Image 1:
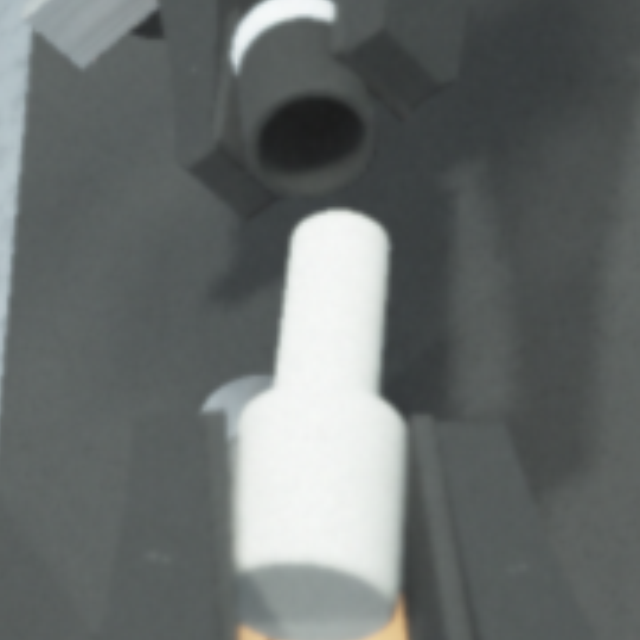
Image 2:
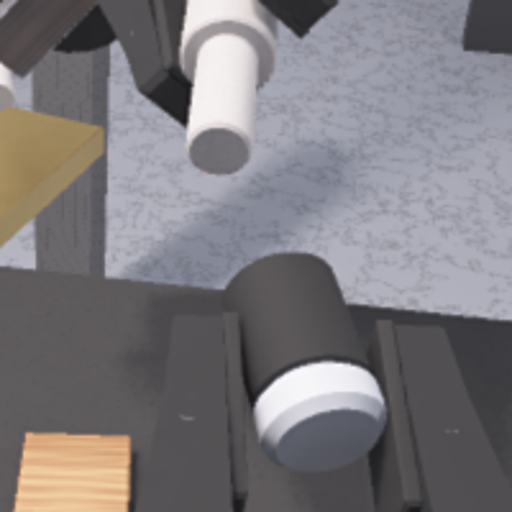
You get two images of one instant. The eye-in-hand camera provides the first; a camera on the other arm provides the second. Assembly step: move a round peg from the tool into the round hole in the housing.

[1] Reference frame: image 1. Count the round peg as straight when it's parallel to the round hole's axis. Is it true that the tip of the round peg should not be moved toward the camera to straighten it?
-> Yes

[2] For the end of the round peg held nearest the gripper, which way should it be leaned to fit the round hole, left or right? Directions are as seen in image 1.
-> right

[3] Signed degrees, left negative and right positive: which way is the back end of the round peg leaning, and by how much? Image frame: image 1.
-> -12°

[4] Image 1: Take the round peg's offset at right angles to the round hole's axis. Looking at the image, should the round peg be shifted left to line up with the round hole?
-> Yes

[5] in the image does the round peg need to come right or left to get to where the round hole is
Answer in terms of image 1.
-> left

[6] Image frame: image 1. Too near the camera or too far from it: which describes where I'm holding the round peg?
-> Too near the camera.

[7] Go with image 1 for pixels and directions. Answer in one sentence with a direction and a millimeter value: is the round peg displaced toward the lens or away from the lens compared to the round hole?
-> It is displaced 4 mm toward the lens.
